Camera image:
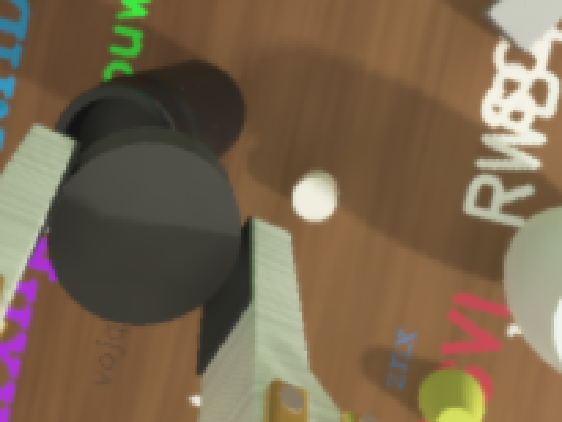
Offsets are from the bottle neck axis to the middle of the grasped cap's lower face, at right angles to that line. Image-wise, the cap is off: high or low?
Low
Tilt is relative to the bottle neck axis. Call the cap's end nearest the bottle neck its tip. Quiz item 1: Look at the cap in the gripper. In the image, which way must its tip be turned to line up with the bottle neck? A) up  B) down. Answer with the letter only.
B
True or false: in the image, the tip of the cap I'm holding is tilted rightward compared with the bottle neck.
False
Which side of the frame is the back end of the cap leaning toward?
Right
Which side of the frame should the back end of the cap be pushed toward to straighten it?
Left
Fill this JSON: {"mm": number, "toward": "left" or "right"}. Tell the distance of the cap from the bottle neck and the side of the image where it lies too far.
{"mm": 13, "toward": "right"}
